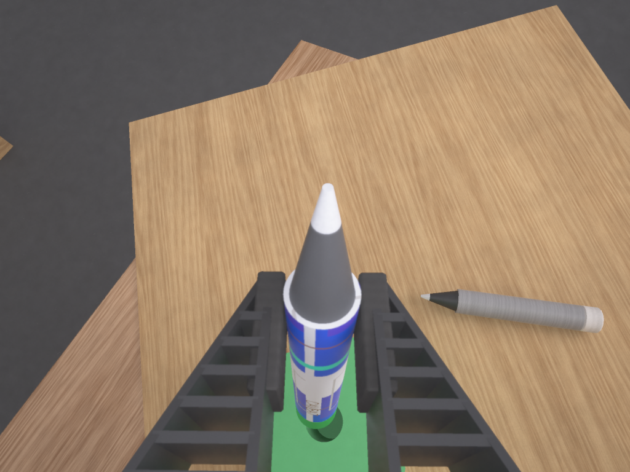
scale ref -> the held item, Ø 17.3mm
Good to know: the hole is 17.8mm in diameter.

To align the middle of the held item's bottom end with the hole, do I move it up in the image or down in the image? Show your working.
Leading end at [316, 407], hole at [323, 421]
Gap along the axis ≈ 20.7 mm
Pushed straight in, it lands at [321, 408]
Its miss has a component of 12.4 px up in the image
Scale that way ≈ 2.31 px/mm
Offset = 12.4 / 2.31 = 5.4 mm
So: Down

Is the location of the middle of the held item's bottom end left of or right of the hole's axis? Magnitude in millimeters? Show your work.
Leading end at [316, 407], hole at [323, 421]
Gap along the axis ≈ 20.7 mm
Pushed straight in, it lands at [321, 408]
Its miss has a component of 2.1 px left
Scale that way ≈ 2.12 px/mm
Offset = 2.1 / 2.12 = 1.0 mm
So: Left, 1.0 mm

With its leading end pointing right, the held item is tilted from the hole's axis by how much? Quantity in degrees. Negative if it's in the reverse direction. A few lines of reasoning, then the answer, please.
Leading end at [316, 407]
50 mm back along its center line: [318, 371]
If it were straight, that would be at [296, 404]
The difference has a component of 21.0 px right
At about 3.04 px/mm, that's 21.0 / 3.04 = 6.9 mm
Its back end leans asin(6.9 / 50) = 8° that way, so its leading end points left
So: -8

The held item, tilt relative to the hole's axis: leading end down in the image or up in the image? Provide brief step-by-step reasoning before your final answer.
Leading end at [316, 407]
50 mm back along its center line: [318, 371]
If it were straight, that would be at [296, 404]
The difference has a component of 33.0 px up in the image
At about 3.25 px/mm, that's 33.0 / 3.25 = 10.2 mm
Its back end leans asin(10.2 / 50) = 12° that way, so its leading end points down in the image
So: Down

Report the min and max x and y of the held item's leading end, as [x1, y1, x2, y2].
[298, 389, 333, 426]

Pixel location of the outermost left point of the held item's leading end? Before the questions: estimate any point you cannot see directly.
[298, 407]

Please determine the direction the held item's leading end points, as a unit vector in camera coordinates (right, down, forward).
[-0.01, 0.57, 0.82]
